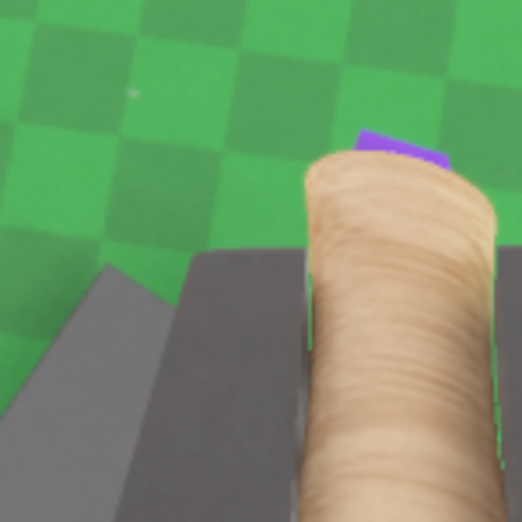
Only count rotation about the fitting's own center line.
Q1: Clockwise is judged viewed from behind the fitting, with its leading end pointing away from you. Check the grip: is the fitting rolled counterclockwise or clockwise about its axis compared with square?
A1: Clockwise
